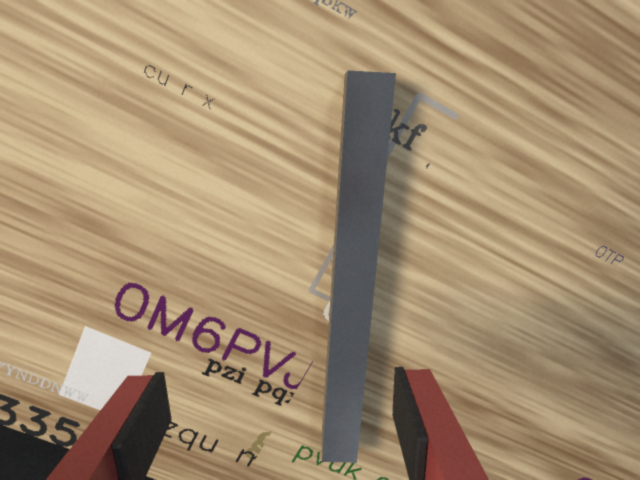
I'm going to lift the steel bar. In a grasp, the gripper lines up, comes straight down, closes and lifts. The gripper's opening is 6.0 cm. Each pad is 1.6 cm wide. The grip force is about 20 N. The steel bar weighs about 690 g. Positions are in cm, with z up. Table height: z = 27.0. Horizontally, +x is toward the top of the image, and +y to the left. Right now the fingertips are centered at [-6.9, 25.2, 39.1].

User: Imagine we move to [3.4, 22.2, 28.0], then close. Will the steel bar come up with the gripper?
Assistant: No
